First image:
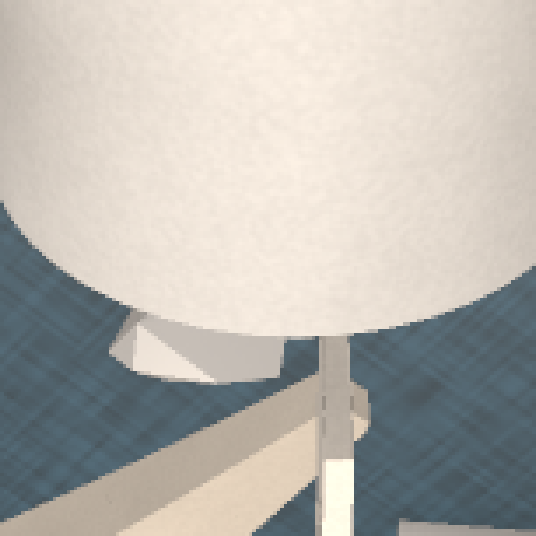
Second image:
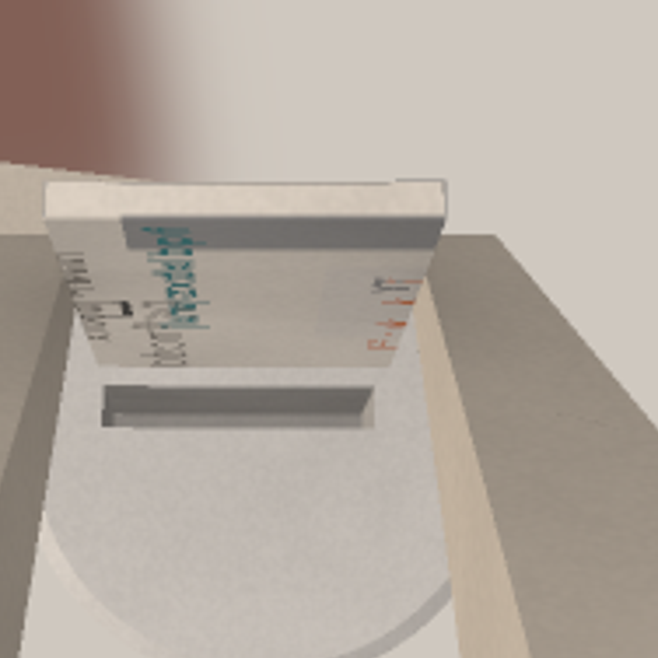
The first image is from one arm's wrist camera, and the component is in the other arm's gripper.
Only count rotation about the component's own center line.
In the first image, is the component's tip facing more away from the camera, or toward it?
toward
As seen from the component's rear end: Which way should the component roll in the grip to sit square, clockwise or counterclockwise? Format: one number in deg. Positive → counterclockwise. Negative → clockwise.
0
